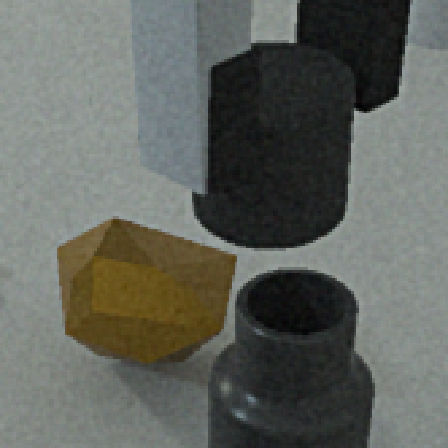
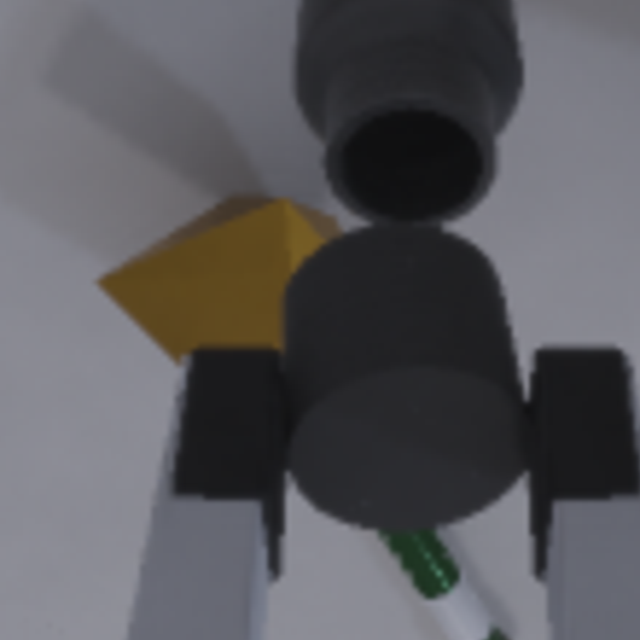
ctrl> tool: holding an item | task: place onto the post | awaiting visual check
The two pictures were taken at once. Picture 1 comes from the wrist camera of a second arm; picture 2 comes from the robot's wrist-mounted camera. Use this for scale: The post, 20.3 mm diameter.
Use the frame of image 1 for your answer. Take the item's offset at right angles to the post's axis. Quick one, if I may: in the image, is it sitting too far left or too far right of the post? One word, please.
left
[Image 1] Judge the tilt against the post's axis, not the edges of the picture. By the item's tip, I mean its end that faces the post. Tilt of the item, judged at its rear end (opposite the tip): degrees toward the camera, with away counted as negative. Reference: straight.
4°
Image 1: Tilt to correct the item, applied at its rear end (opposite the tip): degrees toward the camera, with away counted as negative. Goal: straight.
-4°
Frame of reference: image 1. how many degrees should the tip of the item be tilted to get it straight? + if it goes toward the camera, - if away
+4°
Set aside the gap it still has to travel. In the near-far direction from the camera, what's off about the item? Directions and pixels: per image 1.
It's too far from the camera.
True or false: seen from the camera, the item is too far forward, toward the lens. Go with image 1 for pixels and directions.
False
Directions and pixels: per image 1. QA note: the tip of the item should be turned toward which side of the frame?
Left
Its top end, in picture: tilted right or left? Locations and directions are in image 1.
left
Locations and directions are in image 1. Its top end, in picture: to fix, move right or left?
right
